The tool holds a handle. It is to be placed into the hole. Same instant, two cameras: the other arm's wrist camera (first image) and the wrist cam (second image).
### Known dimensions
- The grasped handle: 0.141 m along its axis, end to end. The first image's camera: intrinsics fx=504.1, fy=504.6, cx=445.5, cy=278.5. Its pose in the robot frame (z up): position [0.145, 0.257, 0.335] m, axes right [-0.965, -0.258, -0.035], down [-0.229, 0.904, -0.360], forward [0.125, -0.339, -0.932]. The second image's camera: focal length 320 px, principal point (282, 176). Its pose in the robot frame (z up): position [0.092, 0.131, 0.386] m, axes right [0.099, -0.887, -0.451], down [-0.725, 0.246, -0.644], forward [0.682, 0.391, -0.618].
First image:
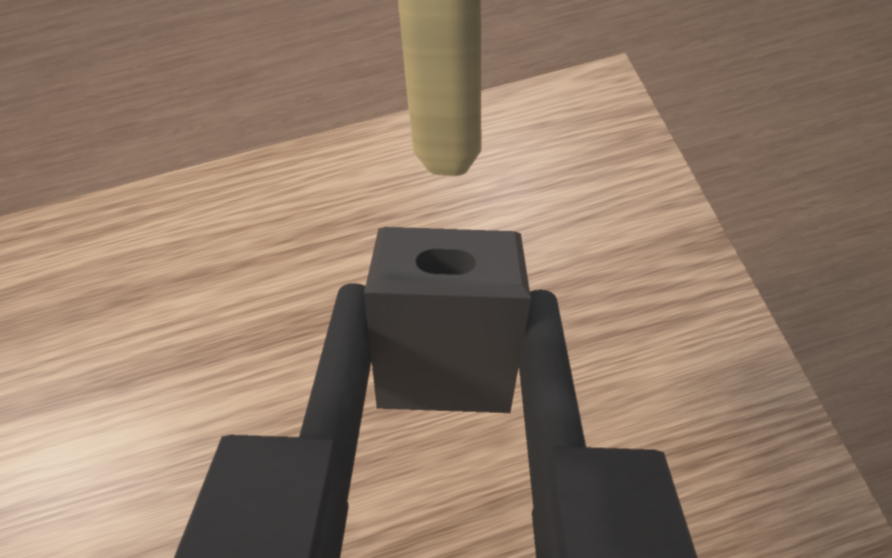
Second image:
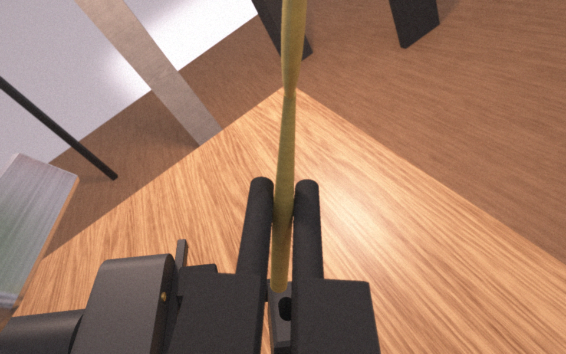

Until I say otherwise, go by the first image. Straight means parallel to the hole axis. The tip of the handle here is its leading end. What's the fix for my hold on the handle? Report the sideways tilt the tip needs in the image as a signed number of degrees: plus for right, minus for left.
-4°
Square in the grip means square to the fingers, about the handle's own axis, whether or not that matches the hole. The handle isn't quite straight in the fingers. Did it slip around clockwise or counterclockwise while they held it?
It slipped around clockwise, 3 degrees.
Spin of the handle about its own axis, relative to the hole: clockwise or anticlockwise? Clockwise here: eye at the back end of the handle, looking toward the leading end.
Clockwise
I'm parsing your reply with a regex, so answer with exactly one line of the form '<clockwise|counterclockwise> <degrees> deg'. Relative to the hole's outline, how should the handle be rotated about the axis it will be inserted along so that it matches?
counterclockwise 12 deg
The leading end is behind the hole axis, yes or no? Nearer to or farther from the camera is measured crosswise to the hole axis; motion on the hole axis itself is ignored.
No
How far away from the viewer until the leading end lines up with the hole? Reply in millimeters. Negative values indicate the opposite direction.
5.2
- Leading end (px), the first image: (448, 169)
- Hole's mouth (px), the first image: (445, 261)
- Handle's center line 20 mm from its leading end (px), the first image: (442, 54)
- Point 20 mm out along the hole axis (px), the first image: (447, 182)
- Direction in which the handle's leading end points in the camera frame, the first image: [0.05, 0.77, 0.63]
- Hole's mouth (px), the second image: (287, 308)
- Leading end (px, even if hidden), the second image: (278, 286)
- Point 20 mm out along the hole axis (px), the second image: (288, 290)
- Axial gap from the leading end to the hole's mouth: 25.6 mm
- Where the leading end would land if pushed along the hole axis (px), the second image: (277, 309)
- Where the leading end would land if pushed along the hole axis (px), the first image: (444, 276)
